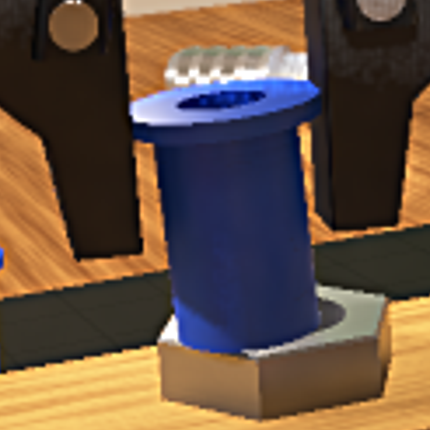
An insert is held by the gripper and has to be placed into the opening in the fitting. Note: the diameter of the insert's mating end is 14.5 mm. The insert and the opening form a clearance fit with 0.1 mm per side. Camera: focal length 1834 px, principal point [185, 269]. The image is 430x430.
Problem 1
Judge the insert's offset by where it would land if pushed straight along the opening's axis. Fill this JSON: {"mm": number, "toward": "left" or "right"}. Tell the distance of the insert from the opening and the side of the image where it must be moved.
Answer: {"mm": 3, "toward": "right"}

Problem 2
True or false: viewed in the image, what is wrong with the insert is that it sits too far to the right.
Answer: False

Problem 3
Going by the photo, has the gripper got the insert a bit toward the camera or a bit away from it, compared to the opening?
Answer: A bit toward the camera, 5 mm.

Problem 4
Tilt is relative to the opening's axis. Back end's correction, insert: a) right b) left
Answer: a
